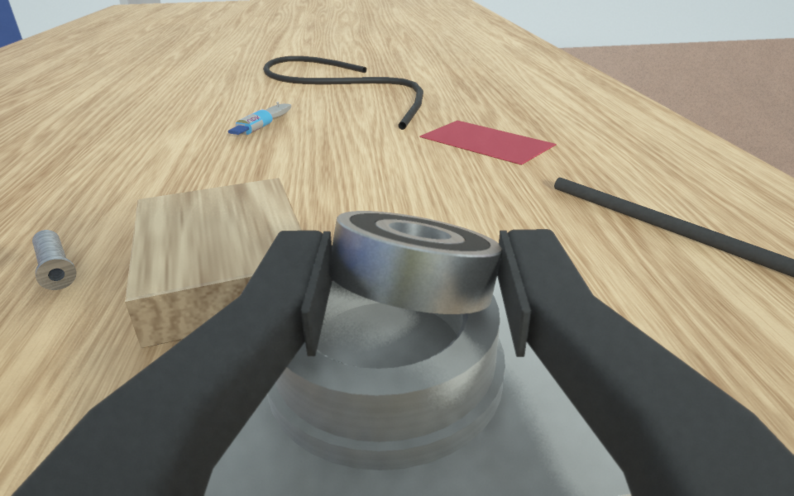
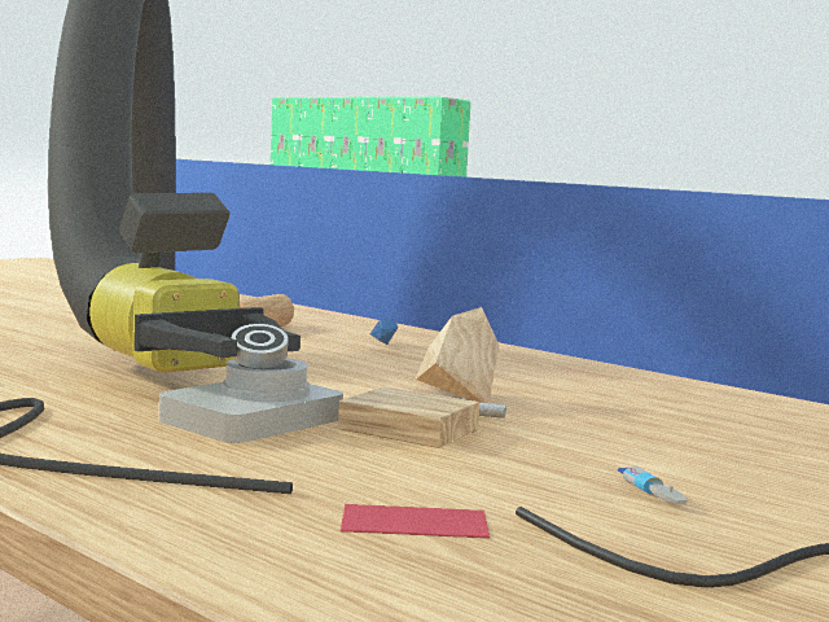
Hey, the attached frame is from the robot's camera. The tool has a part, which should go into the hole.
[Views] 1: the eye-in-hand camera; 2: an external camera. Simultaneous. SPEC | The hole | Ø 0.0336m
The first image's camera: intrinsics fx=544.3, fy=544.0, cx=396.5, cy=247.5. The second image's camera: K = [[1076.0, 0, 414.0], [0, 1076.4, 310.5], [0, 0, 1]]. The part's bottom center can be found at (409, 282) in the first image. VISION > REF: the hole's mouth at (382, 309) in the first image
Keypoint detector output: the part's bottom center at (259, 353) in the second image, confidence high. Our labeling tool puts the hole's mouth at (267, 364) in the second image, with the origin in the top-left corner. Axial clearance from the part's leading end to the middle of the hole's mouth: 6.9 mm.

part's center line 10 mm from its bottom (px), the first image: (419, 235)
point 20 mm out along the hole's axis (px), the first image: (379, 225)
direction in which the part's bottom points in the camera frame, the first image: [-0.18, 0.96, 0.22]
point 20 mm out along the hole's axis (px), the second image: (268, 331)
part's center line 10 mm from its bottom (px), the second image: (259, 339)
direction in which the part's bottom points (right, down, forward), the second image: [-0.10, 0.87, 0.48]
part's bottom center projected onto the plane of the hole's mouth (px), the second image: (259, 364)
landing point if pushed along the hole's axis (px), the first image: (410, 309)
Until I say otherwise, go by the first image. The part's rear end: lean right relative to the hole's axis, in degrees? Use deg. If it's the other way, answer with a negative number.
12
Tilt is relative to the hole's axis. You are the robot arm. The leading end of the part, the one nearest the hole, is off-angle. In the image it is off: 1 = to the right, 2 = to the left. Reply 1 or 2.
2
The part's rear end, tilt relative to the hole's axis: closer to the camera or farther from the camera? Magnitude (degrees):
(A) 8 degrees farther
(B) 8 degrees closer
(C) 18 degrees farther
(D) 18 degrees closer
C
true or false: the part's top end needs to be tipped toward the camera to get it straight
true
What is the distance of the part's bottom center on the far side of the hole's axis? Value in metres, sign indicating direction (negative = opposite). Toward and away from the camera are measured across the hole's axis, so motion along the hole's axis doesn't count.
-0.0005
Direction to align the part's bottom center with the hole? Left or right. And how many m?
left, 0.0057 m
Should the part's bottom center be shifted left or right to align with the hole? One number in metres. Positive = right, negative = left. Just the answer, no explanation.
-0.0057
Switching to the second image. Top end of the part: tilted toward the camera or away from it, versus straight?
Toward
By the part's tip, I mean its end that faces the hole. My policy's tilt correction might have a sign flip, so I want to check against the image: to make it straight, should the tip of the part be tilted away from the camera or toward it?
The tip should be tilted toward the camera.
